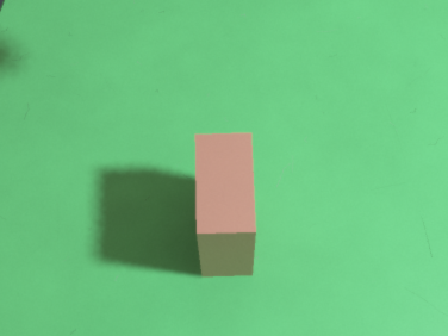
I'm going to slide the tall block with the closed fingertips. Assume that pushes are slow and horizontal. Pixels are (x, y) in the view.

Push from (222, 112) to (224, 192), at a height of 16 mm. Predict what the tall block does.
It slides along with almost no turn.
